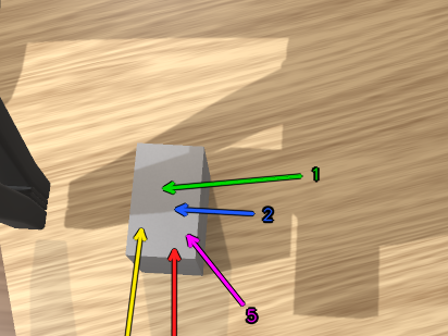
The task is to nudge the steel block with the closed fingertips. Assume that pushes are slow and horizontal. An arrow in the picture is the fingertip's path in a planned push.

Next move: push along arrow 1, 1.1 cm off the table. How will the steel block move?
It slides, and turns counterclockwise by about 25° (seen from above).
